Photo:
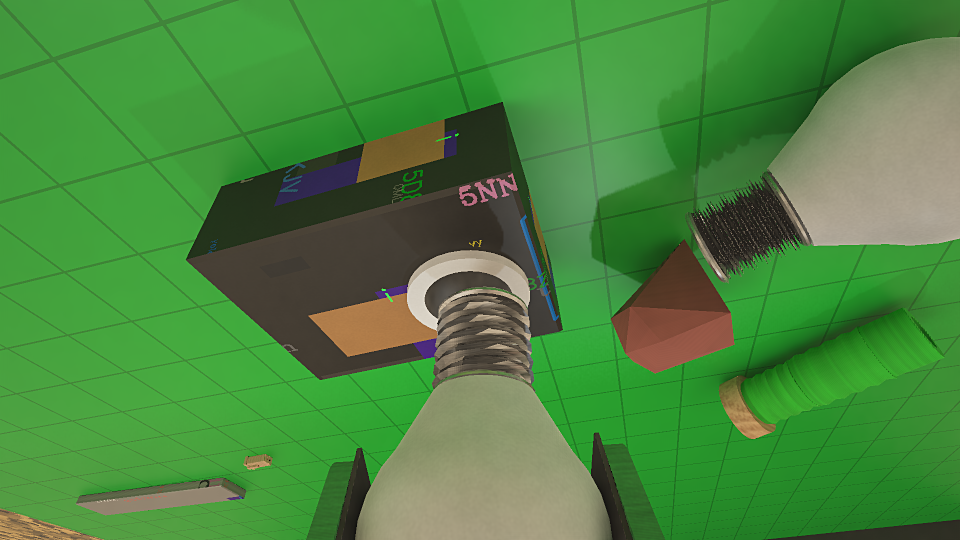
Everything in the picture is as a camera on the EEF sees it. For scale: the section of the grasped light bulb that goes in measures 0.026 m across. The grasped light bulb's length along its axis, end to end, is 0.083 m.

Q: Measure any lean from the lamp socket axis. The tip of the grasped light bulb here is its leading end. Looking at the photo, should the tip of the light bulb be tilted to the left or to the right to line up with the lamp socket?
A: To the left.

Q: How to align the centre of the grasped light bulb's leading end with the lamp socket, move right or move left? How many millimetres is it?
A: left, 4.1 mm

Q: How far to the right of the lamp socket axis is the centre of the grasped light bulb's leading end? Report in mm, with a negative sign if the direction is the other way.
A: 4.1

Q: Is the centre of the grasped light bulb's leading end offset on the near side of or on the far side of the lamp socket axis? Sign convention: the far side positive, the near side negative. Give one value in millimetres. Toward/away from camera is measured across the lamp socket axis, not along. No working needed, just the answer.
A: -9.5

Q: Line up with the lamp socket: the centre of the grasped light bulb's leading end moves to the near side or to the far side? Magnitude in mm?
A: far side, 9.5 mm

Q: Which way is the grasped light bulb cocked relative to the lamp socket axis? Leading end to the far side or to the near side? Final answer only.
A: near side

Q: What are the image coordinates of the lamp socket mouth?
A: (468, 300)

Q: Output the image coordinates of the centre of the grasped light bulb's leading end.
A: (483, 312)

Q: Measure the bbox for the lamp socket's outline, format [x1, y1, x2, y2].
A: [424, 271, 512, 326]

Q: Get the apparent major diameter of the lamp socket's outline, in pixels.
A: 88 px

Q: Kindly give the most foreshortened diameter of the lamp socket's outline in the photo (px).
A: 55 px

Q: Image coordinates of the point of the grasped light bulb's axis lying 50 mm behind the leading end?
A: (483, 503)

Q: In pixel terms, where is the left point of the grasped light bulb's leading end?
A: (441, 312)

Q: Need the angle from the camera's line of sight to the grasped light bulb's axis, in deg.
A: 56°

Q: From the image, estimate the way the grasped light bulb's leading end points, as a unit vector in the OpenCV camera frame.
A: [0.00, -0.78, 0.63]

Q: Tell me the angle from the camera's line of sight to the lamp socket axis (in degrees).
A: 52°

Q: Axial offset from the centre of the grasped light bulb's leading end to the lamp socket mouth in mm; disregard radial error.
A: 11.9 mm

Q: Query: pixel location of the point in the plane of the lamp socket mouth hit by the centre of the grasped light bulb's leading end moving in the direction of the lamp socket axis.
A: (481, 279)

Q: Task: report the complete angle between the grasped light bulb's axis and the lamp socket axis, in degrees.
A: 4°

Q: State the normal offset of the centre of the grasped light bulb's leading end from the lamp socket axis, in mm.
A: 10.4 mm
